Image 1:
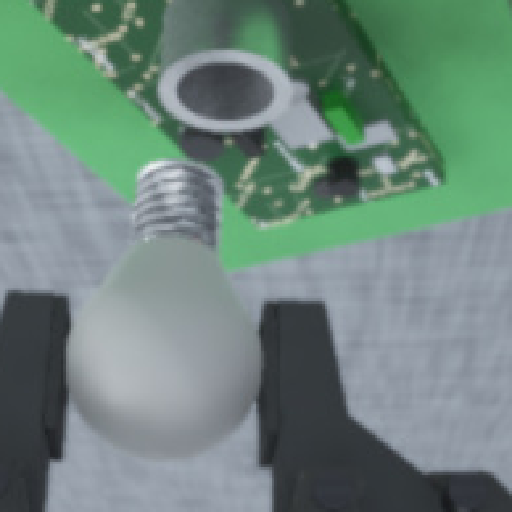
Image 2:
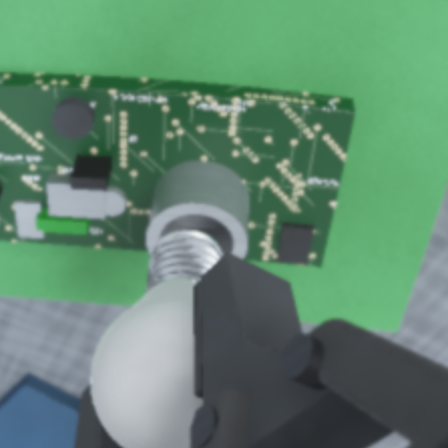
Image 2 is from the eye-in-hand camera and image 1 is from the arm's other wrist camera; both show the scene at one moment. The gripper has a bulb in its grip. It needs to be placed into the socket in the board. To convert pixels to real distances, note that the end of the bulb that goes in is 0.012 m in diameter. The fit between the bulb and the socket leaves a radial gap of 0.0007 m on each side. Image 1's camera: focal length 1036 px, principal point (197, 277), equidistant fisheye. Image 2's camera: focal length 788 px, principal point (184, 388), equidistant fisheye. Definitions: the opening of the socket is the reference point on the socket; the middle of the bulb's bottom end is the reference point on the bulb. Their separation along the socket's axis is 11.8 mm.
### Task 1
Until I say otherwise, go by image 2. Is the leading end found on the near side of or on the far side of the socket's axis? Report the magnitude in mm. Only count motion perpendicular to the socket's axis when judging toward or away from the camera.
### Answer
7.1 mm to the near side
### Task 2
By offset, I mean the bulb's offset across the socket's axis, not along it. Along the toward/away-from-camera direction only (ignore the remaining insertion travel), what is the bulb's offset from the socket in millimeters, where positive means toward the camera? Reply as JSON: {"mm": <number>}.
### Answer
{"mm": 7.1}
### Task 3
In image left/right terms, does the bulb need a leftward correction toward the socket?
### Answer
No
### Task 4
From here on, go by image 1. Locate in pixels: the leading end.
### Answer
(180, 181)
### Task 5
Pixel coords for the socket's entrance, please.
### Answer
(225, 92)
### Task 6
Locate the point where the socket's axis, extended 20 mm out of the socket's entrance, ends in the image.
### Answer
(222, 219)
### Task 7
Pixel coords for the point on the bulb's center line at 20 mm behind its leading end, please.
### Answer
(168, 316)
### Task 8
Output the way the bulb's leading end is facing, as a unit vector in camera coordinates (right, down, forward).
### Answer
[0.07, -0.88, 0.47]
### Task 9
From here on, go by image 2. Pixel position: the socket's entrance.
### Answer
(196, 243)
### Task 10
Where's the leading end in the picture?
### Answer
(187, 256)
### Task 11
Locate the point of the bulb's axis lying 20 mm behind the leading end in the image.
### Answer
(179, 346)
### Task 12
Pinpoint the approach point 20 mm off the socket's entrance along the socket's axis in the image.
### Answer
(187, 323)
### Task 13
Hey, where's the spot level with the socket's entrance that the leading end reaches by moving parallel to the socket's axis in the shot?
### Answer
(192, 211)
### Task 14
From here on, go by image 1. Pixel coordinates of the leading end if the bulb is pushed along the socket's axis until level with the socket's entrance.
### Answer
(184, 110)
